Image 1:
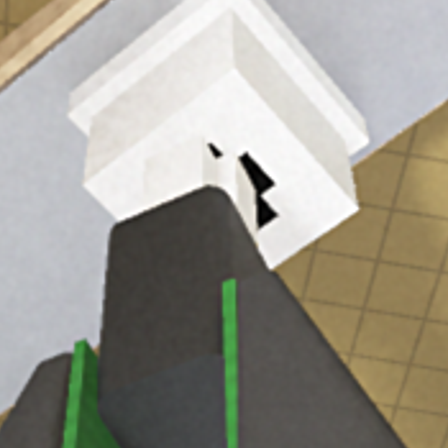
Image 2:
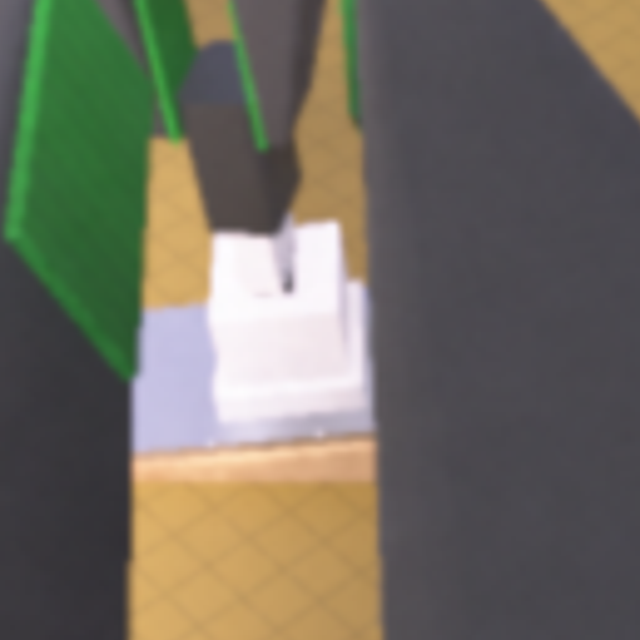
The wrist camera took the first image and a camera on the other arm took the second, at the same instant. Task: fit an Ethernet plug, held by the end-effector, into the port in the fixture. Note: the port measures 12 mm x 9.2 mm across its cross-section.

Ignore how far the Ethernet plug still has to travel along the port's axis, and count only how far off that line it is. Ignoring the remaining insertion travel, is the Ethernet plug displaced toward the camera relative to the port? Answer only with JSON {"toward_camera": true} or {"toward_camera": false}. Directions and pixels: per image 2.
{"toward_camera": true}
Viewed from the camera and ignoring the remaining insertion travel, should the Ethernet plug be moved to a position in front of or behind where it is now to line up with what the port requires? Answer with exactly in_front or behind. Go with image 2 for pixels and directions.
behind
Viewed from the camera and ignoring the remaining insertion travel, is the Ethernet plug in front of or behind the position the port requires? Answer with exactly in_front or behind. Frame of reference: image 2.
in_front
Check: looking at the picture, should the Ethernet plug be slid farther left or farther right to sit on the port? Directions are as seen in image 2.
Farther right
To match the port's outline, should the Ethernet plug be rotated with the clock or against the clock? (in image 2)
against
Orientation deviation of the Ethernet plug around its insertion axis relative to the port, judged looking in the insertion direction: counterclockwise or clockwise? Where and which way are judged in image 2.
clockwise
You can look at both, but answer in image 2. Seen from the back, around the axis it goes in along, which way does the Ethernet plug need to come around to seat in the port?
Counterclockwise
